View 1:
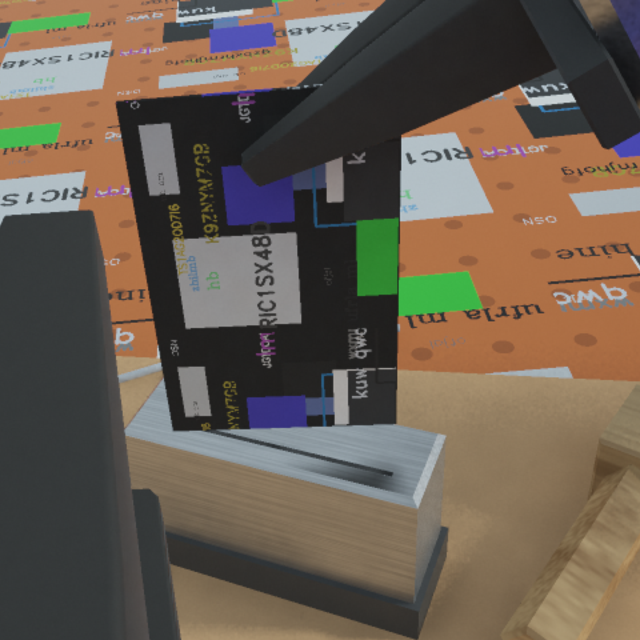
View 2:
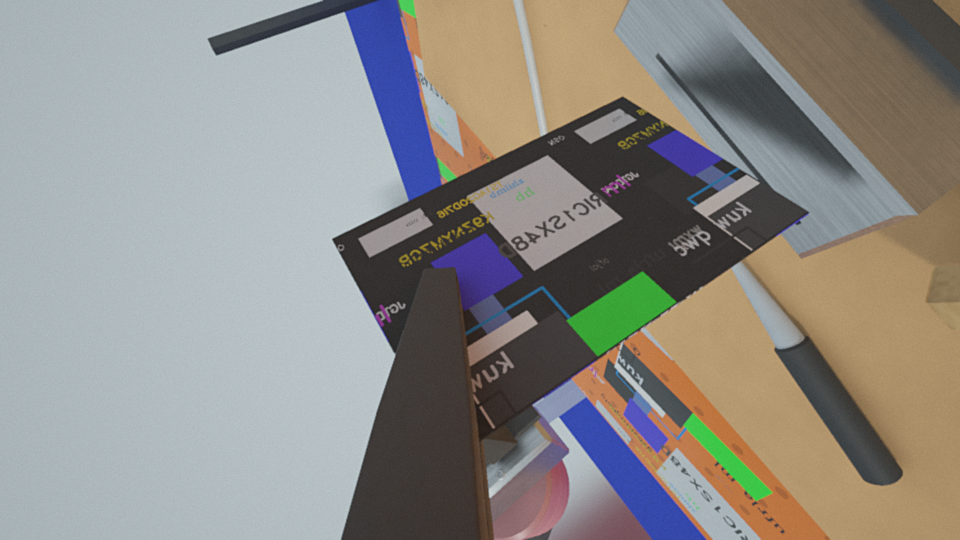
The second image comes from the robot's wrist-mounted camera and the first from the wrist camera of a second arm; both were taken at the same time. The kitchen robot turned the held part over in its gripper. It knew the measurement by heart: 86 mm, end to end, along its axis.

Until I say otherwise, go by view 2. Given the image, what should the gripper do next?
Turn the held part 21° clockwise, as seen from its rear end. Then guide it straight in.
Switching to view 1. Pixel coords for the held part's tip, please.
(282, 427)
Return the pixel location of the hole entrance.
(284, 448)
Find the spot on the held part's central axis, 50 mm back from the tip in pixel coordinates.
(269, 252)
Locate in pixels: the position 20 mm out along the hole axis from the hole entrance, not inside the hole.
(279, 387)
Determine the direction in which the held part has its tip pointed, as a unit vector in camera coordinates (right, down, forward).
[0.12, 0.78, 0.61]
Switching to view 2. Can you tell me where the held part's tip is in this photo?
(702, 147)
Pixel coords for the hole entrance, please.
(724, 134)
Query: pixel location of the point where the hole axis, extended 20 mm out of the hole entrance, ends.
(664, 168)
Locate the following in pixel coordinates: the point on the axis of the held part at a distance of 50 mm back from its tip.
(535, 242)
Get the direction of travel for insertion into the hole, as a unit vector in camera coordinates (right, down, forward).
[0.84, -0.48, 0.26]
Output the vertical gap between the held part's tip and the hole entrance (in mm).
7.3 mm
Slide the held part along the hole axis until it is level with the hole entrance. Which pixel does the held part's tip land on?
(723, 135)
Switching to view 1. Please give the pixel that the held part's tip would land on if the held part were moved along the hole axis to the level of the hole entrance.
(284, 449)
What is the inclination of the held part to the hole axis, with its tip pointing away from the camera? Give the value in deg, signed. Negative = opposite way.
0
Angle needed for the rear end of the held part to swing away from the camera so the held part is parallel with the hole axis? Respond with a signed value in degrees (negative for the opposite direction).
0
